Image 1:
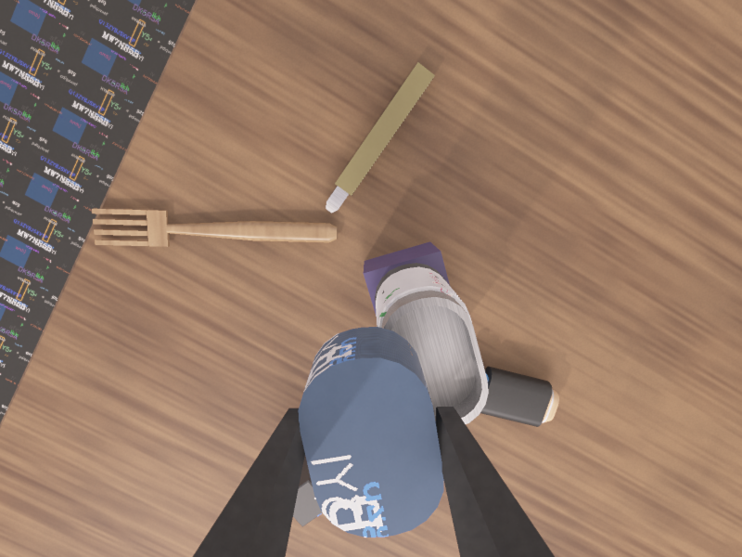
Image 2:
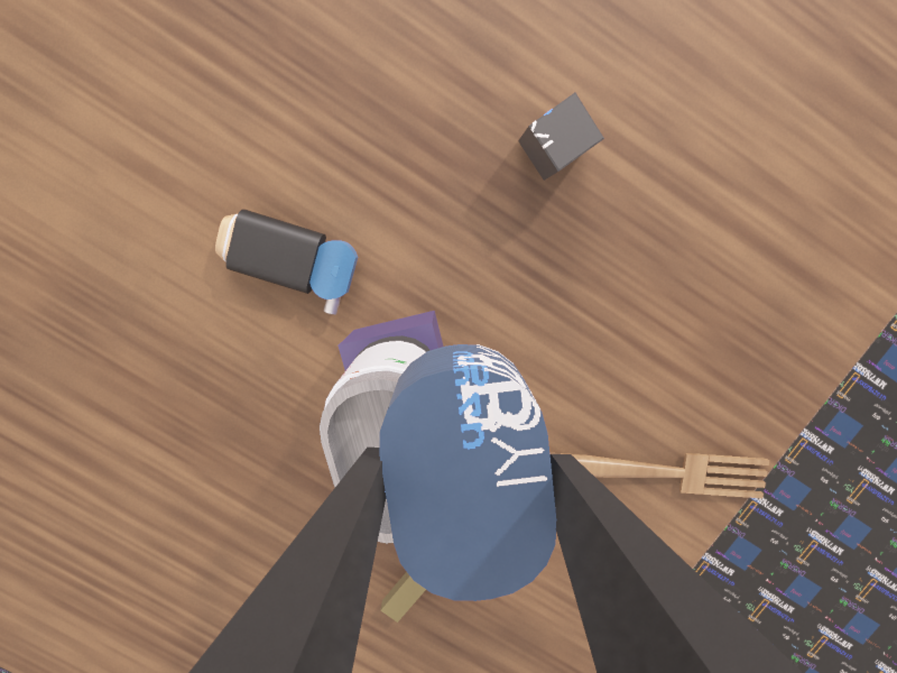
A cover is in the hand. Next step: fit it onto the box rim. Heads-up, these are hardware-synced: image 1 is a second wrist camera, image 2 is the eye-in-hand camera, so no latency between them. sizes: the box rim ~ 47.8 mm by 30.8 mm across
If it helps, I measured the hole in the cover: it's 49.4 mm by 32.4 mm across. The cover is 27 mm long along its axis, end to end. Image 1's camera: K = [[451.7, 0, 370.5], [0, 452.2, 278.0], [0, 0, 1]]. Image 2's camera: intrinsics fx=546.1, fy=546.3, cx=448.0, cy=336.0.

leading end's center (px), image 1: [371, 404]
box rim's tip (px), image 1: [435, 366]
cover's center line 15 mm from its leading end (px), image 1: [372, 428]
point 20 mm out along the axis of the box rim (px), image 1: [445, 392]
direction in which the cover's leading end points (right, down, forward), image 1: [0.00, -0.20, 0.98]
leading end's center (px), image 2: [465, 443]
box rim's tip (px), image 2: [385, 463]
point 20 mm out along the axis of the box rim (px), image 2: [375, 497]
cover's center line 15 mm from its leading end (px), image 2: [467, 467]
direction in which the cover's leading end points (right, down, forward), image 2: [0.00, -0.17, 0.98]
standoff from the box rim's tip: 7.7 mm
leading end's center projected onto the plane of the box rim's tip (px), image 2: [464, 433]
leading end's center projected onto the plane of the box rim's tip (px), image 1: [371, 393]
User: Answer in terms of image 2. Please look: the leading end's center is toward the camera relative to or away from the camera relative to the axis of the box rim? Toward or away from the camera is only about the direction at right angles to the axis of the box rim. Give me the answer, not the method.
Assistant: toward
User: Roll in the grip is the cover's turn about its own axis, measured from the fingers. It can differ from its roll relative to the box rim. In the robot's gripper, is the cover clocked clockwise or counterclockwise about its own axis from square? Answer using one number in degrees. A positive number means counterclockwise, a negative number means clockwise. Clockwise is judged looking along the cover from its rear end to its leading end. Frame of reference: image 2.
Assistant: 9
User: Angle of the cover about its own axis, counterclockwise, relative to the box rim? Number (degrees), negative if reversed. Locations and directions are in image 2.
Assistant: -6
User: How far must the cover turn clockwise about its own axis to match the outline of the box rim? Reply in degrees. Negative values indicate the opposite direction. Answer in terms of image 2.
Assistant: -6
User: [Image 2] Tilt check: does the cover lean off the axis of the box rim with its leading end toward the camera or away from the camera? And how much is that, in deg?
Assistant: 0°
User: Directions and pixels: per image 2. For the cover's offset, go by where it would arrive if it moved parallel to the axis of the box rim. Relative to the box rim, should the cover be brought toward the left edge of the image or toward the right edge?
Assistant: It should be brought toward the left edge.
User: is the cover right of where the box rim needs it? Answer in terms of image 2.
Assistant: yes
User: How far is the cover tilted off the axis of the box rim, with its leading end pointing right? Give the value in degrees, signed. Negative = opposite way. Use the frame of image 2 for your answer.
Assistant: 0
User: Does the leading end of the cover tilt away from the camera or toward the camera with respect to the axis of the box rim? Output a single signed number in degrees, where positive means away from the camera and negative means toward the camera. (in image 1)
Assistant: 0
